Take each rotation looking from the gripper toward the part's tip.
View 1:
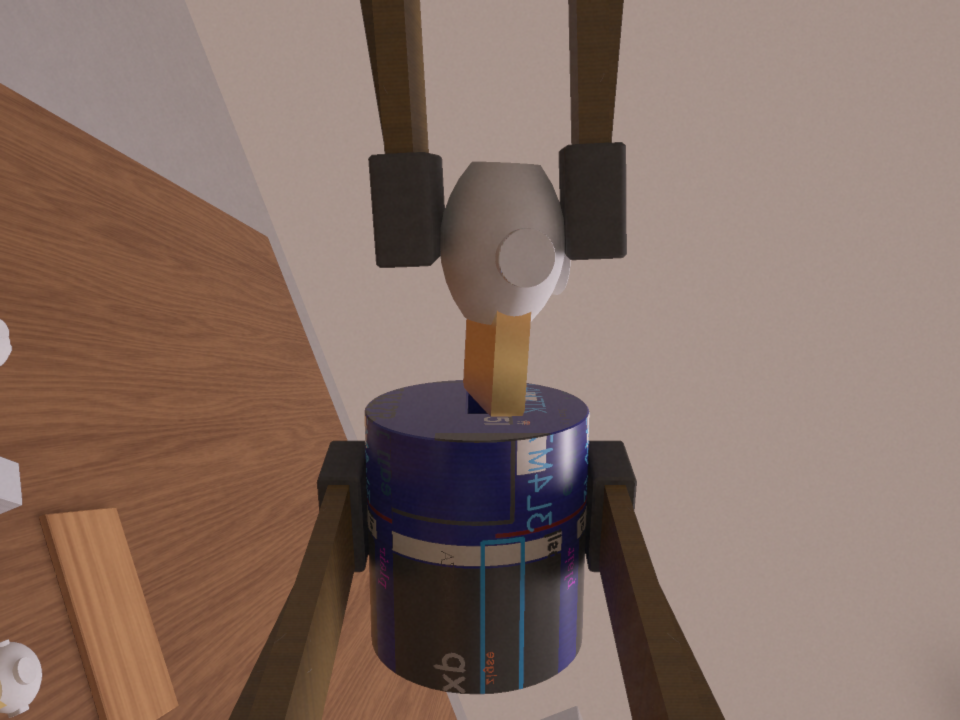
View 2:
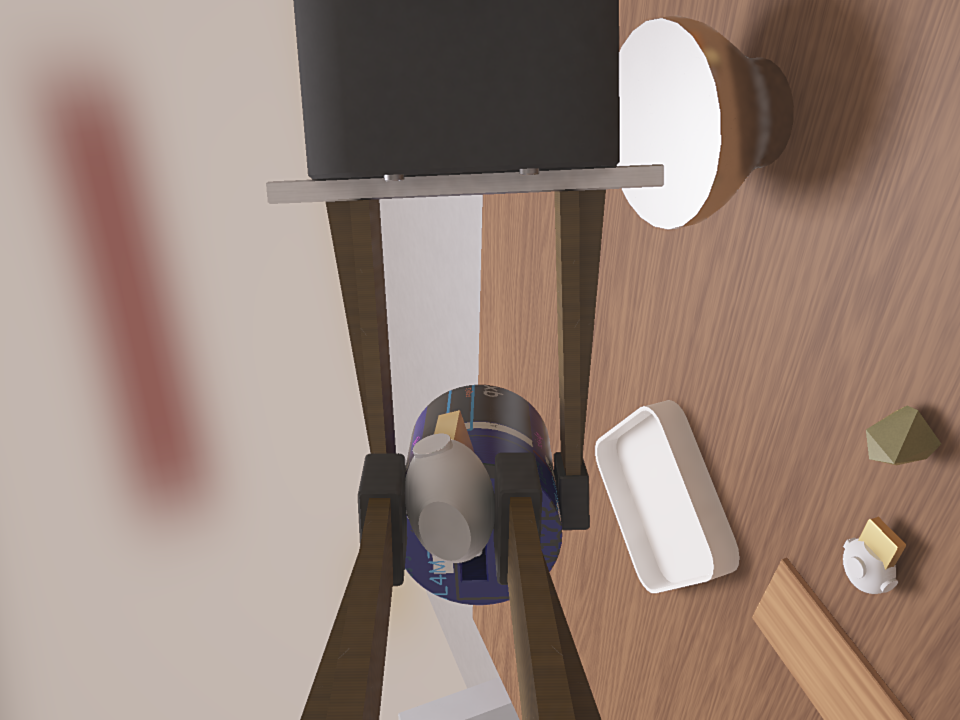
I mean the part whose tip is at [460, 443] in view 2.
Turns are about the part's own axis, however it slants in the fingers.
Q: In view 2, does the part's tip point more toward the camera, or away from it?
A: away

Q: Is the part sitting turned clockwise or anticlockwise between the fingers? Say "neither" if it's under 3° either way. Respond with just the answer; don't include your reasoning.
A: anticlockwise
